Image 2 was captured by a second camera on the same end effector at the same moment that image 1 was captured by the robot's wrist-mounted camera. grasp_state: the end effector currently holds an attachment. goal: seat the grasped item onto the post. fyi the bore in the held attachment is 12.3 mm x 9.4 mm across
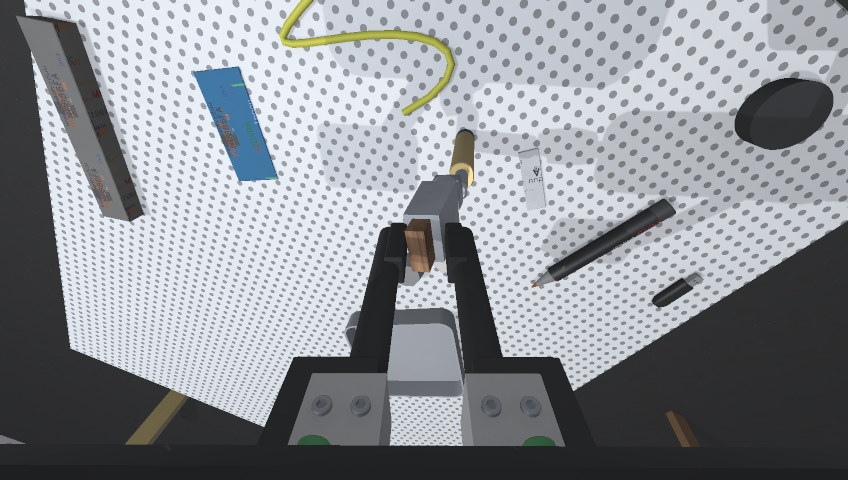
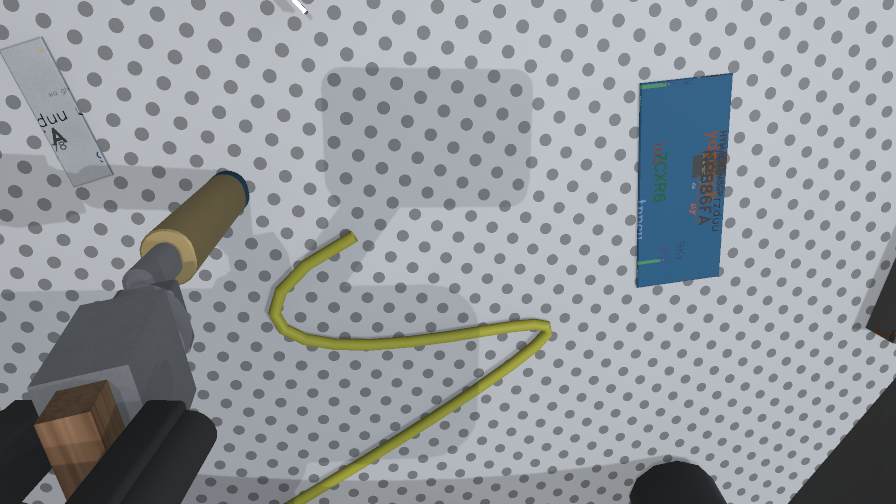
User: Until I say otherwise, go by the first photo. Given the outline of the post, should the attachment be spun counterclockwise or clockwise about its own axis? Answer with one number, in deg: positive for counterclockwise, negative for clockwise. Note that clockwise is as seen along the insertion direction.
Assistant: -1
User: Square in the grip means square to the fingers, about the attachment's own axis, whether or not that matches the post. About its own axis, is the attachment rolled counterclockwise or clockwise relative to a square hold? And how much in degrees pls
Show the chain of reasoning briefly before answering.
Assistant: Across its leading end, its midline runs from [436, 189] to [462, 189]
Square in the fingers, that would run from [436, 187] to [462, 190]
So it's rolled about 7° counterclockwise
So: Counterclockwise, 7°
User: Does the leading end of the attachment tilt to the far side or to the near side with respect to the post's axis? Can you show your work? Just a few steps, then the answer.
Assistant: If it were straight, the attachment would be seen about 24° from end-on
It's seen about 27° from end-on
Its back end leans 27 - 24 = 3° to the far side, so its leading end points to the near side
So: Near side
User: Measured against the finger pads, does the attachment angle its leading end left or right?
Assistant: Right
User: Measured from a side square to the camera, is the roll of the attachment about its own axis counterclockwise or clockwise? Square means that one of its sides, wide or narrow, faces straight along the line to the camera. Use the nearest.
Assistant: Counterclockwise
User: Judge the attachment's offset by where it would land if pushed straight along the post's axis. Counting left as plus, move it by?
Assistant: -6.4 mm
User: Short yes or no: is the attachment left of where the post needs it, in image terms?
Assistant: Yes
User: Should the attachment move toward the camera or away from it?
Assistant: away
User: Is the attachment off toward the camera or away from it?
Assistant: toward
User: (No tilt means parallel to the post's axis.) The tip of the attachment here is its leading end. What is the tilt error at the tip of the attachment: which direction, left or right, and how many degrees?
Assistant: Right, 8°
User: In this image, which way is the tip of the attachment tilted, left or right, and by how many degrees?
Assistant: Right, 8 degrees
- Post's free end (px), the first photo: [460, 192]
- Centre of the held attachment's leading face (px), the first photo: [449, 189]
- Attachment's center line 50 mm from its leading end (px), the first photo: [426, 235]
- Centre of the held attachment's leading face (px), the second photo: [156, 315]
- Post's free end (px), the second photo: [138, 290]
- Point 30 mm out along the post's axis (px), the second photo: [88, 344]
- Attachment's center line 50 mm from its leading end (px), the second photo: [106, 423]
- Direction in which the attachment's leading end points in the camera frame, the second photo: [-0.27, -0.30, 0.92]
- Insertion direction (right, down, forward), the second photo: [-0.13, -0.33, 0.93]
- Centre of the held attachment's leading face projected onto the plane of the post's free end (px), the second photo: [164, 304]
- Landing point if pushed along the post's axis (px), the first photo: [450, 184]
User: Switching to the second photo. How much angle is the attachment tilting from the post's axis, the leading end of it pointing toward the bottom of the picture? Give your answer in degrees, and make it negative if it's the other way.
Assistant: 1
